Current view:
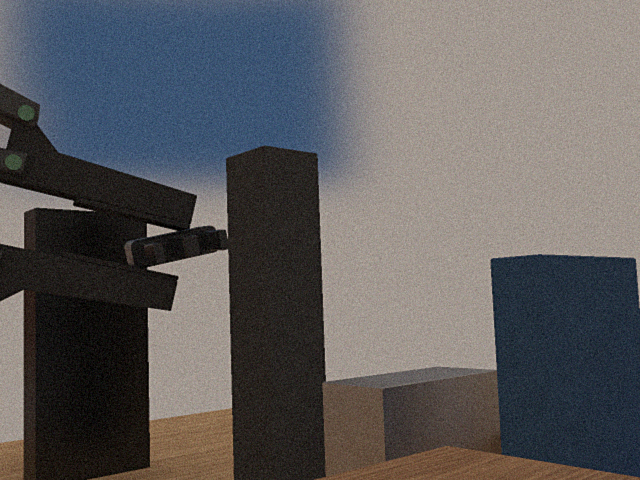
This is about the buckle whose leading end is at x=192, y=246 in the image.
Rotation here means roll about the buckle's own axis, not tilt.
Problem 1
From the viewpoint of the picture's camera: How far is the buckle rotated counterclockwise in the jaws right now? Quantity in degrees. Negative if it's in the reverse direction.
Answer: +25.0
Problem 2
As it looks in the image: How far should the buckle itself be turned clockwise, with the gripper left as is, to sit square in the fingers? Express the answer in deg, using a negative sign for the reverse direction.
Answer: +25.0
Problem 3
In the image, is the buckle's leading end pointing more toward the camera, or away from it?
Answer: Toward
